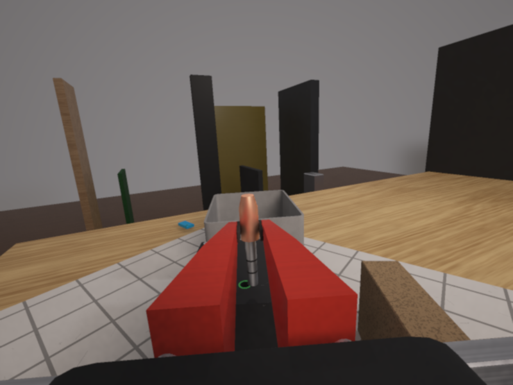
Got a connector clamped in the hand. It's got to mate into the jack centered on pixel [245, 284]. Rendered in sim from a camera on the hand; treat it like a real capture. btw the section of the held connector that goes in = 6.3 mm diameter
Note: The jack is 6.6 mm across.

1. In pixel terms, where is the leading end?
(253, 284)
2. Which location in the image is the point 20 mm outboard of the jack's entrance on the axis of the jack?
(243, 255)
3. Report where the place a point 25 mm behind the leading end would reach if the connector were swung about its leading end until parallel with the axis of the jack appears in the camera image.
(250, 246)
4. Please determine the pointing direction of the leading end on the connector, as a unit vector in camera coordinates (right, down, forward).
[0.05, 0.98, 0.21]
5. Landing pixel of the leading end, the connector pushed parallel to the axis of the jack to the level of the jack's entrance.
(253, 291)
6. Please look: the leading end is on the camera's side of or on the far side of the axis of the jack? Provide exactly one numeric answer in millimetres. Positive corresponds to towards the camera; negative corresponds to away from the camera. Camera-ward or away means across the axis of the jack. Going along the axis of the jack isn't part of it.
+8
